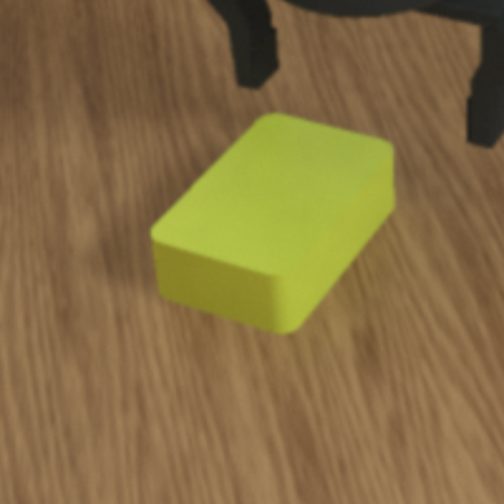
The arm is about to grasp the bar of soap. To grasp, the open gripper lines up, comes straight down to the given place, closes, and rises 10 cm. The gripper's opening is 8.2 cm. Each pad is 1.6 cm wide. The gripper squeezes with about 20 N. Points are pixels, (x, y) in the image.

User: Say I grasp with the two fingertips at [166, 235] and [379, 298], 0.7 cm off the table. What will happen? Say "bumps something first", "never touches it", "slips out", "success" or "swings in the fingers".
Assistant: success
